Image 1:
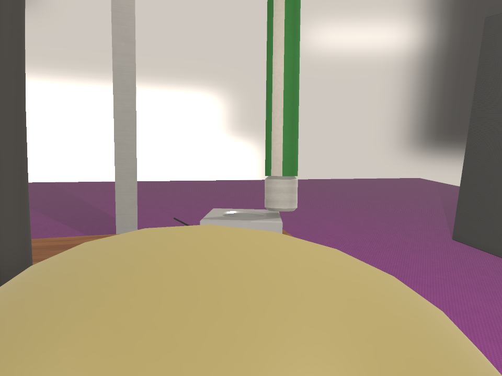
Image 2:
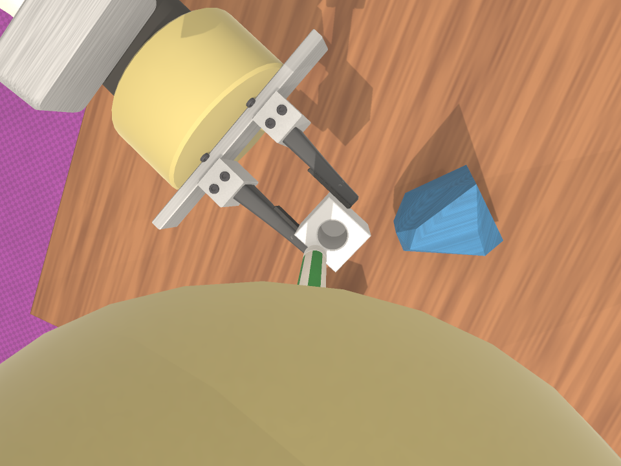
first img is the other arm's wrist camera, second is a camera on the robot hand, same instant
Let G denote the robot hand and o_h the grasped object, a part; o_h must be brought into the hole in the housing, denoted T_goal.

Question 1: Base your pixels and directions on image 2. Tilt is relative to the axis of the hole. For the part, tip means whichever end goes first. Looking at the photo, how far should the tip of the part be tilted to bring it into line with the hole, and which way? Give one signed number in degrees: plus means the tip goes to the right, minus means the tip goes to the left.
2°
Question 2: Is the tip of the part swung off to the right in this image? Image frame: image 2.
No.
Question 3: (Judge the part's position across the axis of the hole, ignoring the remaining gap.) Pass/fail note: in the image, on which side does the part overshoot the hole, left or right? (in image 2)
Left
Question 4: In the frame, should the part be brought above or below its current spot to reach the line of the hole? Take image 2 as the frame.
Above
